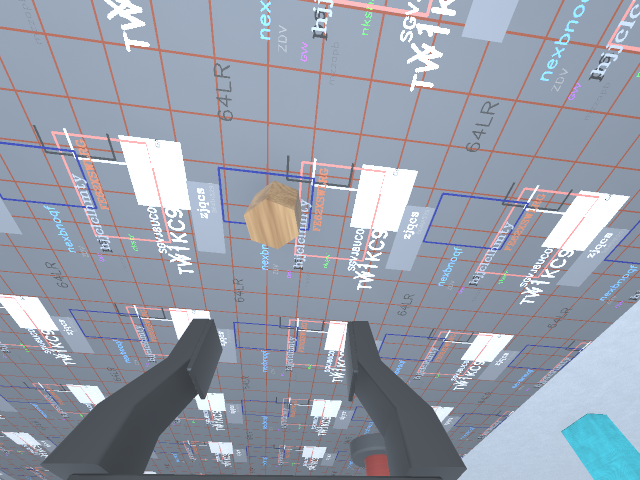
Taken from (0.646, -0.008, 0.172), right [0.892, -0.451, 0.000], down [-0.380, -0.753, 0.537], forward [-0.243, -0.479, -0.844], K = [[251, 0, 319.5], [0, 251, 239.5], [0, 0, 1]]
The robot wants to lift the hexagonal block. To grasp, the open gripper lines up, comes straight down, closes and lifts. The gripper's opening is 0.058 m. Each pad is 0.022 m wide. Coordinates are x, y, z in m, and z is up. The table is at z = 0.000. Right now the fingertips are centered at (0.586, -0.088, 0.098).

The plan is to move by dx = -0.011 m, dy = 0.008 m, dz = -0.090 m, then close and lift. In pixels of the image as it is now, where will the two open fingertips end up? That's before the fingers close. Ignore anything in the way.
(240, 231) and (317, 232)

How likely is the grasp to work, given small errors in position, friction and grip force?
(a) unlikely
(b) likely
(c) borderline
c

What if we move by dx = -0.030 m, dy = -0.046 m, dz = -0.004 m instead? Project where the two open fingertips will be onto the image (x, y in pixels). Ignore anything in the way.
(231, 388) and (329, 389)

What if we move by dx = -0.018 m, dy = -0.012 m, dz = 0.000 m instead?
(205, 358) and (321, 360)

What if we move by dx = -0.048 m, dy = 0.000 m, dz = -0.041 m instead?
(181, 301) and (271, 303)

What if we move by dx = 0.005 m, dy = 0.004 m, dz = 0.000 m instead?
(221, 325) and (352, 327)

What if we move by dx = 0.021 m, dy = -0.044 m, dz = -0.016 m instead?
(306, 345) and (406, 346)

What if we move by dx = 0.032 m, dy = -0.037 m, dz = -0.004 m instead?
(316, 351) and (429, 352)

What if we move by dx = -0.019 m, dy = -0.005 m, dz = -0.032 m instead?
(218, 302) and (315, 303)

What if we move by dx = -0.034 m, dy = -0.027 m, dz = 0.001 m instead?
(199, 383) and (307, 385)
